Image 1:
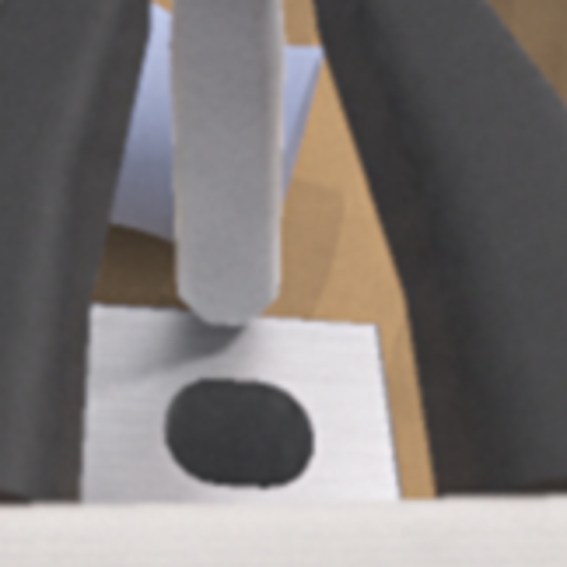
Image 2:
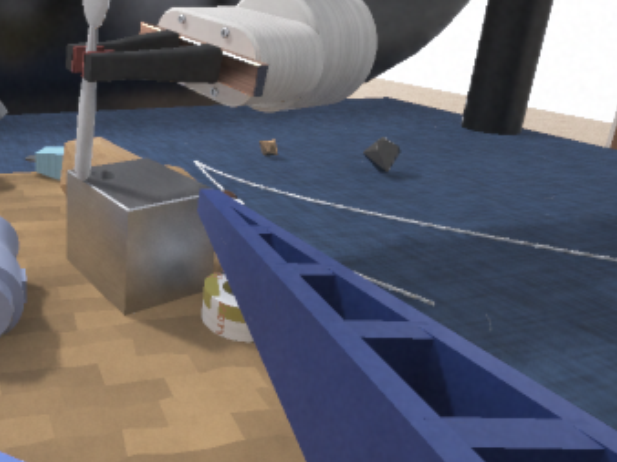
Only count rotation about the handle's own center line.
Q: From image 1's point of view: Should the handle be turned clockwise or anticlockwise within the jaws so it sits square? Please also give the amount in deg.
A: anticlockwise, 3°
